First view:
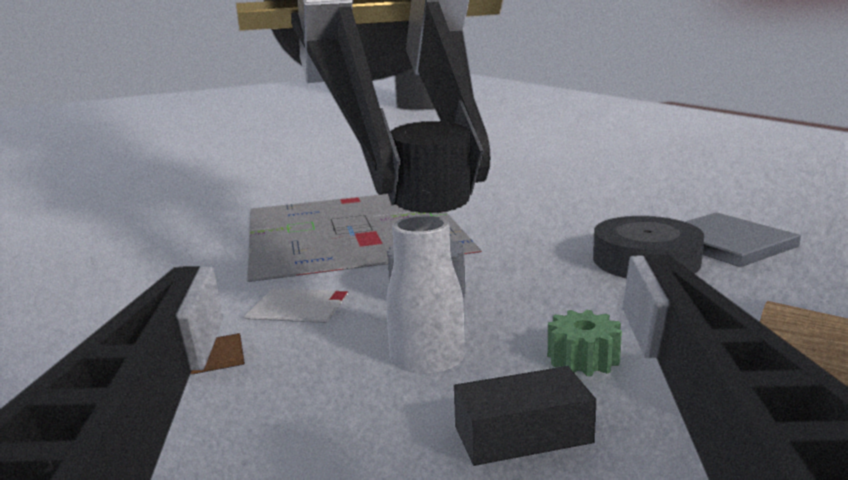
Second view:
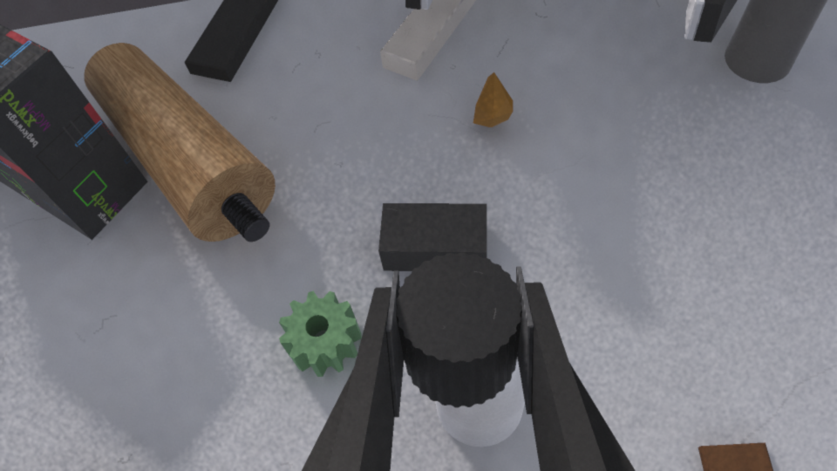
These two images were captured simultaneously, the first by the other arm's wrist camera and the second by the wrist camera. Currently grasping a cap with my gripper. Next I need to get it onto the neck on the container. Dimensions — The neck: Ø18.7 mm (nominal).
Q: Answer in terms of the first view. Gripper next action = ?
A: Tilt the cap's top 7° away from the viewer, pivoting on its lower end. Move the cap 3.8 mm to the left and 5.5 mm toward the viewer. Then guide it straight on.
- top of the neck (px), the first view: [420, 223]
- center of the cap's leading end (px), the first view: [430, 197]
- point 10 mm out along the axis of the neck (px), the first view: [419, 194]
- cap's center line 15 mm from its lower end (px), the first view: [430, 154]
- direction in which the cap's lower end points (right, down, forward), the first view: [0.02, 0.90, 0.44]
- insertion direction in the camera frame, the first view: [0.05, 0.94, 0.34]
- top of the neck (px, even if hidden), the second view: [481, 346]
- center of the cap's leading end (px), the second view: [460, 354]
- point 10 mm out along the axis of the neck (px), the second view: [481, 331]
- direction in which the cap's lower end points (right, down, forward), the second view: [0.07, 0.59, 0.80]
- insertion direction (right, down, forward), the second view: [0.07, 0.50, 0.87]
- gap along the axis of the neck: 7.1 mm
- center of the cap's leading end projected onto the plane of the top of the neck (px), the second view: [460, 364]
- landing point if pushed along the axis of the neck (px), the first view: [431, 218]
